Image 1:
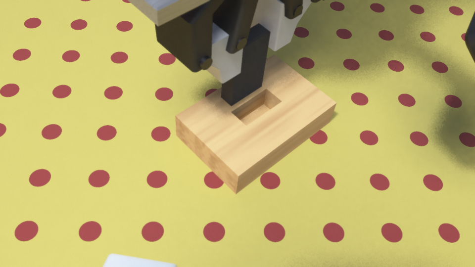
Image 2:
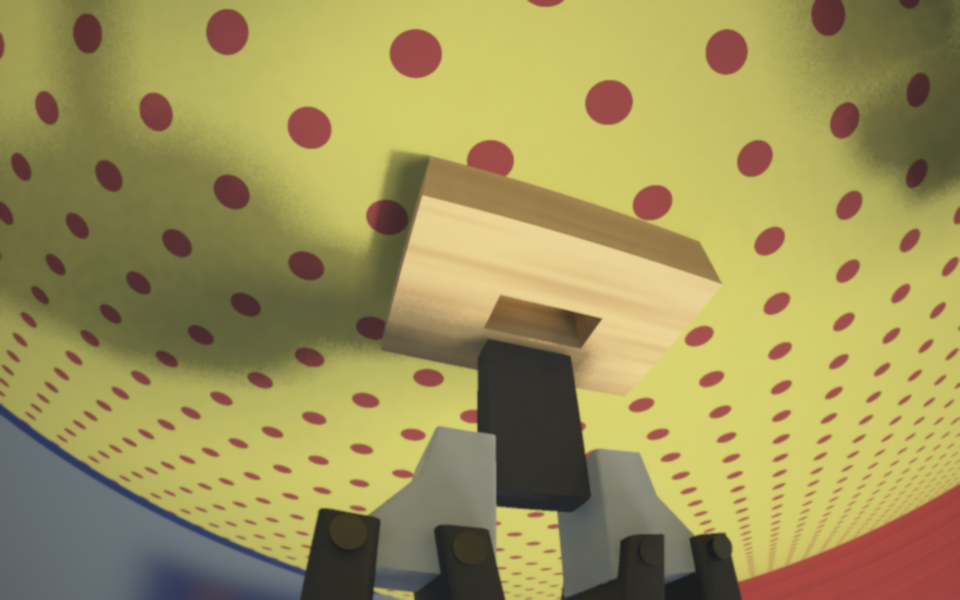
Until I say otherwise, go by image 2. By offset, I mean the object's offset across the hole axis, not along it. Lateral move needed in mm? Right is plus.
4.3 mm
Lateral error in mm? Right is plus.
-4.3 mm
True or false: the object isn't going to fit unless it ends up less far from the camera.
True
